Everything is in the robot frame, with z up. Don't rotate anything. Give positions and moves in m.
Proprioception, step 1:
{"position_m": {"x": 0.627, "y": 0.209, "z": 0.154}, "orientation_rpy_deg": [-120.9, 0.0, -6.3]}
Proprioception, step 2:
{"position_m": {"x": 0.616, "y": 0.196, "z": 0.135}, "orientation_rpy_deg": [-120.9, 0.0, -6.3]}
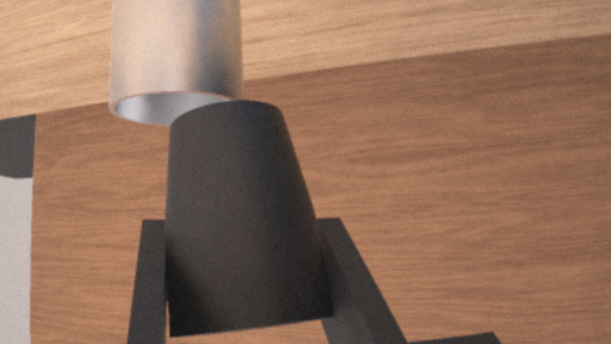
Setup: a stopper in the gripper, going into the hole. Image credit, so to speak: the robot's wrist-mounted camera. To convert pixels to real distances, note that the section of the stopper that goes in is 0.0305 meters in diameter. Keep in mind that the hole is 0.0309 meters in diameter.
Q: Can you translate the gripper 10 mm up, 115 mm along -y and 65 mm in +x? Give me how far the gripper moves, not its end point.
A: {"x": 0.065, "y": -0.115, "z": 0.010}
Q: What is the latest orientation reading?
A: [-120.9, 0.0, -6.3]
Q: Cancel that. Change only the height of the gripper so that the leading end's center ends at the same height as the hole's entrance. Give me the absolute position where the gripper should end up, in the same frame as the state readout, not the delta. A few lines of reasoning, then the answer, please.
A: Now at {"x": 0.616, "y": 0.196, "z": 0.135}
Move by {"x": 0.000, "y": 0.000, "z": -0.008}
x: 0.616 + 0.000 = 0.616
y: 0.196 + 0.000 = 0.196
z: 0.135 - 0.008 = 0.127
=> {"x": 0.616, "y": 0.196, "z": 0.127}
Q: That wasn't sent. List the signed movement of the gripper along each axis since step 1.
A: {"x": -0.011, "y": -0.013, "z": -0.019}
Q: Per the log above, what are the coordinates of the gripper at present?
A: {"x": 0.616, "y": 0.196, "z": 0.135}
